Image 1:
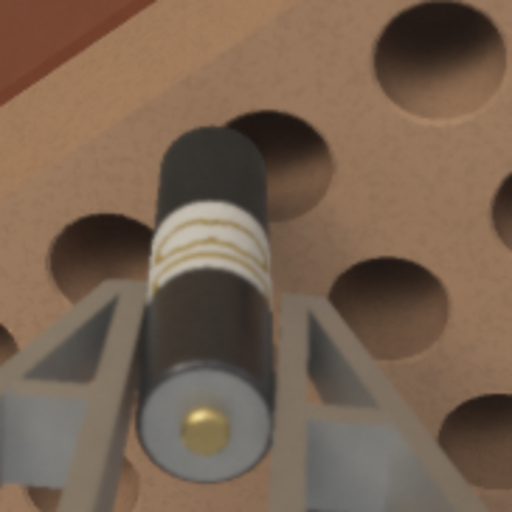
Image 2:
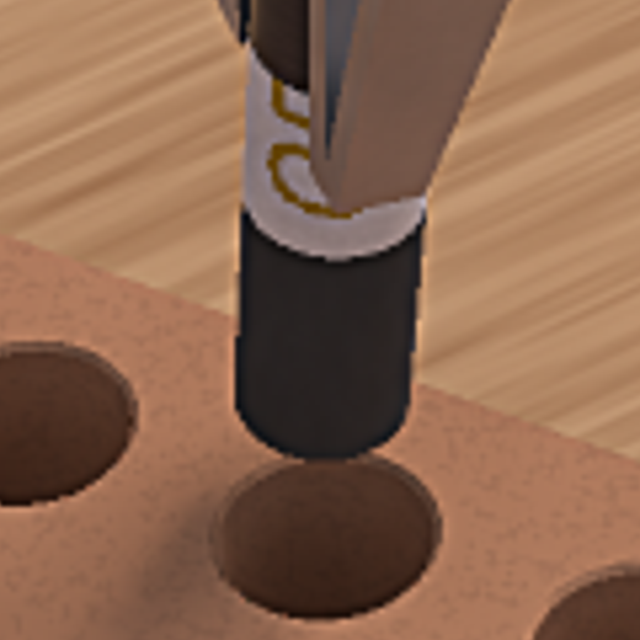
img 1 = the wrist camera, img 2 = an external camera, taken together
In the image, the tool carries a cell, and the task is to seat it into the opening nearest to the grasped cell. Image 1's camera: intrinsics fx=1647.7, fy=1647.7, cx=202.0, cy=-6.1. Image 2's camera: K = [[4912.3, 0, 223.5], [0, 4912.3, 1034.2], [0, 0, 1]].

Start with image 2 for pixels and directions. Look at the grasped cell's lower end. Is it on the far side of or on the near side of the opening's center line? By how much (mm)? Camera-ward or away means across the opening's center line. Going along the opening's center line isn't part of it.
far side, 5.9 mm

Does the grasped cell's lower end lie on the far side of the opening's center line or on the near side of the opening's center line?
far side

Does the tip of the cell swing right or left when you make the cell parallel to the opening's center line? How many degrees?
right, 6°

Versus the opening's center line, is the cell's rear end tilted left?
no
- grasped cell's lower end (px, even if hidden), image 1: (212, 173)
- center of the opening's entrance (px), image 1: (269, 170)
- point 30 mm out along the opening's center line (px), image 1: (255, 344)
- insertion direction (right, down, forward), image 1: [0.08, -0.40, 0.91]
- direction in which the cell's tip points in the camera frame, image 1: [0.02, -0.32, 0.95]
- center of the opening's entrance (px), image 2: (325, 533)
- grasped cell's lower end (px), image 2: (321, 400)
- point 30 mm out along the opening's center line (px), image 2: (293, 161)
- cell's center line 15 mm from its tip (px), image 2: (333, 219)
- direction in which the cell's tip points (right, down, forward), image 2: [-0.03, 0.58, 0.81]
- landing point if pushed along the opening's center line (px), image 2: (326, 461)
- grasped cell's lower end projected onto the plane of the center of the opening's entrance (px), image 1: (216, 147)
